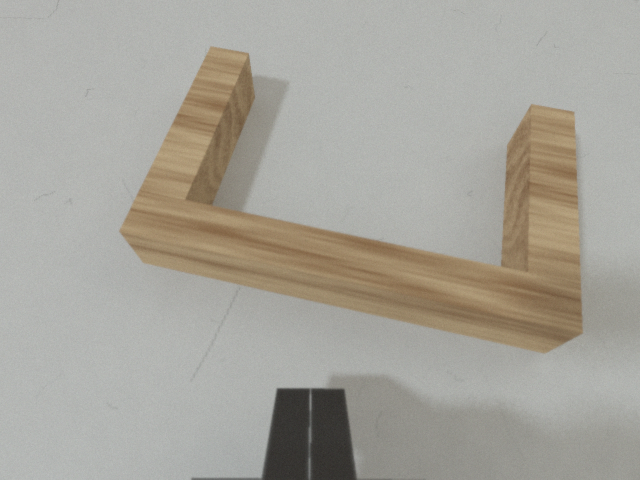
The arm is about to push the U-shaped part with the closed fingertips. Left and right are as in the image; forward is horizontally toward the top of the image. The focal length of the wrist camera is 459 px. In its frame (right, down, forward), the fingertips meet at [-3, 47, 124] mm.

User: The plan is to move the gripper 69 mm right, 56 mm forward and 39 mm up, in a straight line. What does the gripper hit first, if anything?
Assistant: Nothing

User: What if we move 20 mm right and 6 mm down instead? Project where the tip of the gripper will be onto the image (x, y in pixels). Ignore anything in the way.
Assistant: [382, 415]

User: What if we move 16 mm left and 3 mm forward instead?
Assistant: [252, 402]
